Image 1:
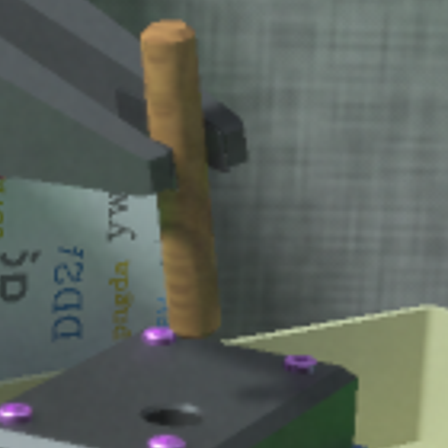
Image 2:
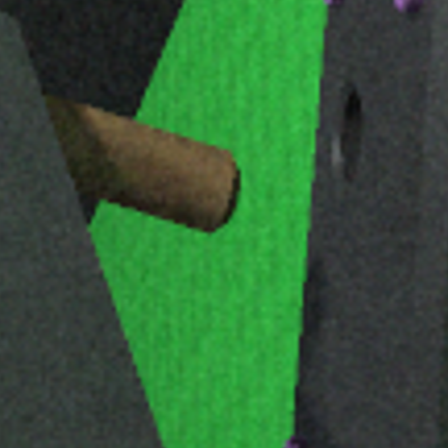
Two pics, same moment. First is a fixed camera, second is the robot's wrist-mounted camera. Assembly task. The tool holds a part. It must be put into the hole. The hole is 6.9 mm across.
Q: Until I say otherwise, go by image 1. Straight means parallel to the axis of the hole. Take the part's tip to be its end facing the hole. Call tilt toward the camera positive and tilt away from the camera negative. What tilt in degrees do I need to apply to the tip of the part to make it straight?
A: +7°
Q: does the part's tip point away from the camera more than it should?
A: yes
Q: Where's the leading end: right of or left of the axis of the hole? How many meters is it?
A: Right, 0.0021 m
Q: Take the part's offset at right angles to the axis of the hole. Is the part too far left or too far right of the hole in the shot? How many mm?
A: Right, 2.1 mm
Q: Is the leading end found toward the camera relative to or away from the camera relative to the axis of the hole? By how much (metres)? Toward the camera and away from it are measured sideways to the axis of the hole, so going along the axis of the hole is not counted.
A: Away, 0.0048 m
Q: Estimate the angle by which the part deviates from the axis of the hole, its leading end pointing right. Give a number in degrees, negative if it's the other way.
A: 7
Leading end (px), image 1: (196, 332)
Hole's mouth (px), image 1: (174, 415)
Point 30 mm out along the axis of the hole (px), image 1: (185, 159)
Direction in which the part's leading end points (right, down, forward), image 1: [0.09, 0.87, 0.49]
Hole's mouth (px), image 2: (346, 135)
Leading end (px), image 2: (230, 195)
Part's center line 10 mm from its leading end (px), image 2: (104, 156)
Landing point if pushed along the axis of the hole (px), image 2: (342, 209)
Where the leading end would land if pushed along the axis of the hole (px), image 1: (193, 402)
